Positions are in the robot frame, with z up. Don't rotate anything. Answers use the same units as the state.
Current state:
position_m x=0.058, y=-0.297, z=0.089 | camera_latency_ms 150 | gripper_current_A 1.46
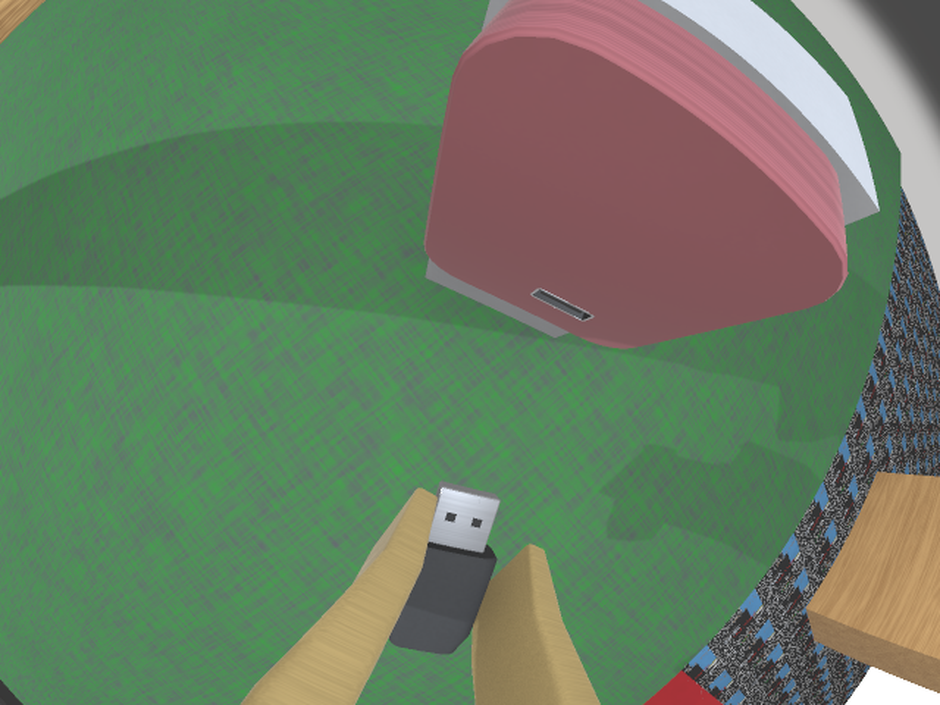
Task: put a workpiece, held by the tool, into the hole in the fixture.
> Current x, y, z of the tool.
x=0.058, y=-0.297, z=0.089
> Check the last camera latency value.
150 ms
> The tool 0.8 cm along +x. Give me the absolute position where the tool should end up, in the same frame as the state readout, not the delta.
x=0.066, y=-0.297, z=0.089
